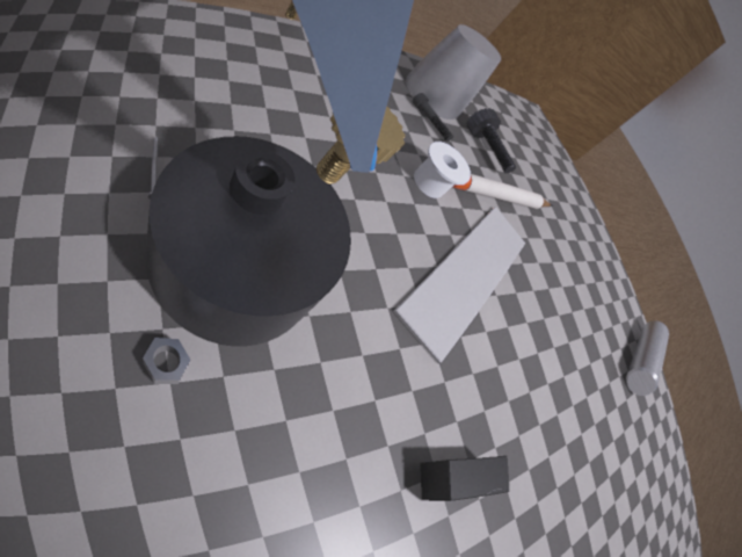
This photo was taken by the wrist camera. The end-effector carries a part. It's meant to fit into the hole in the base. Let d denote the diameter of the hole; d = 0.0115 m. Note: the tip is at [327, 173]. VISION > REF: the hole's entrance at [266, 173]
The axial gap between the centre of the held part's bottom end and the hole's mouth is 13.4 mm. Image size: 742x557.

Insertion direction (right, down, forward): [-0.48, 0.42, 0.77]
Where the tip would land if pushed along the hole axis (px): [313, 194]
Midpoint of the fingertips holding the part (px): [370, 132]
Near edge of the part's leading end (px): [323, 181]
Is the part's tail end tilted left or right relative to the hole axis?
Right
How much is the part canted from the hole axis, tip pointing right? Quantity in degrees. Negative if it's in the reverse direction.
-5
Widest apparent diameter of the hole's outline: 30 px
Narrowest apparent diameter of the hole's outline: 23 px
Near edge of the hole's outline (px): [259, 183]
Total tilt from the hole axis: 5°
